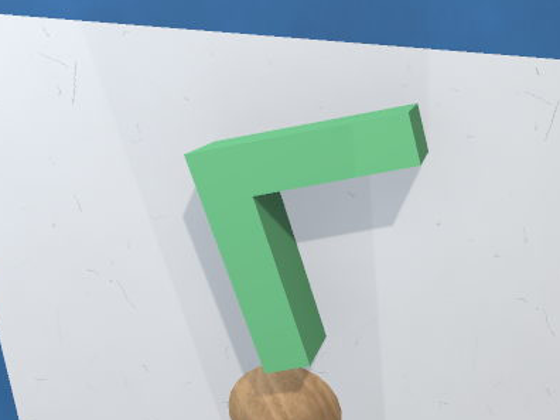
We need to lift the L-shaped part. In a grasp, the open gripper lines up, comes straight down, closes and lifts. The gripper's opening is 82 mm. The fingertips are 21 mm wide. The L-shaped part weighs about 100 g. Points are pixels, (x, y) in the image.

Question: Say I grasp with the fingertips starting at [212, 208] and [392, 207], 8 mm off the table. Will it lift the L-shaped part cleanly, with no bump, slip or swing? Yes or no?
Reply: Yes
